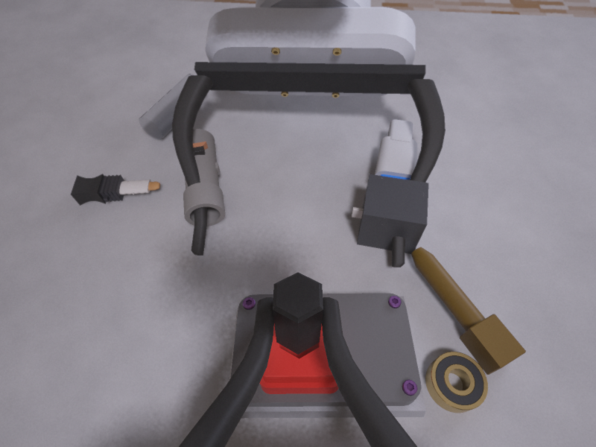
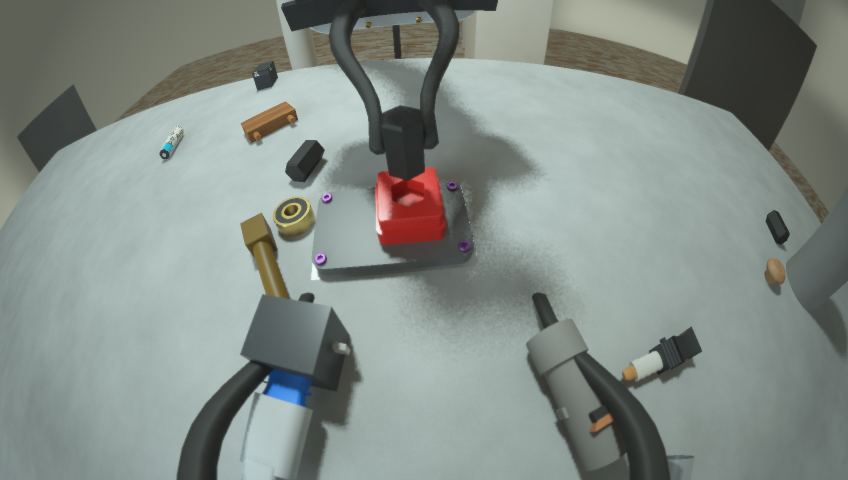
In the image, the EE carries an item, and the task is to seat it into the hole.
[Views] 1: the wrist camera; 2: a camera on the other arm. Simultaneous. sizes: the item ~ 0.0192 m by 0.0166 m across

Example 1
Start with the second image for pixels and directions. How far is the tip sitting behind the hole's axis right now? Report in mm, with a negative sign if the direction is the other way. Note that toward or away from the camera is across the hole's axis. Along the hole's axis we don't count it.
3.4
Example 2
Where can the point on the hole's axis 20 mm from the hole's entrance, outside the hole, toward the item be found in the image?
(405, 162)
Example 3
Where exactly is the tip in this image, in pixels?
(406, 168)
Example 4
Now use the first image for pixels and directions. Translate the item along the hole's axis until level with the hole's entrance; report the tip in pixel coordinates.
(298, 343)
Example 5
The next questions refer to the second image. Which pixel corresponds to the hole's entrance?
(408, 191)
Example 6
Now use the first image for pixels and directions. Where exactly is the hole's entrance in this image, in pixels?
(299, 336)
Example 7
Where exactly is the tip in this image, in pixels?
(298, 331)
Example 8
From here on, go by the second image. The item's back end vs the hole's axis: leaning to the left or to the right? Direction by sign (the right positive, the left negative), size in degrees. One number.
-1
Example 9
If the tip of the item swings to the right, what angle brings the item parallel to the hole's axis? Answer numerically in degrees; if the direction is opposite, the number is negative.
-1
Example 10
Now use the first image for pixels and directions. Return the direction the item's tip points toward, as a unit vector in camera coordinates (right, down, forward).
[0.00, 0.63, 0.78]
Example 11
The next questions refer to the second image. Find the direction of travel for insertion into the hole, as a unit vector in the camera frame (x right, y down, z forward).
[0.02, 0.55, 0.83]
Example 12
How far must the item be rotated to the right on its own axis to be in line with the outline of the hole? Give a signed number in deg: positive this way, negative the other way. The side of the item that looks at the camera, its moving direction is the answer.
0
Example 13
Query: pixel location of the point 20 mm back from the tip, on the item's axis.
(403, 135)
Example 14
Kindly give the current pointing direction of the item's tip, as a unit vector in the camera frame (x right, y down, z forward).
[0.04, 0.55, 0.83]
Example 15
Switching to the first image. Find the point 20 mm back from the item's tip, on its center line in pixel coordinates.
(298, 308)
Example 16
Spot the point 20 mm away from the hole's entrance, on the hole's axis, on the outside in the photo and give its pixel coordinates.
(298, 315)
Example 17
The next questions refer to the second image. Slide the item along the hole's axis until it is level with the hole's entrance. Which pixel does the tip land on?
(408, 186)
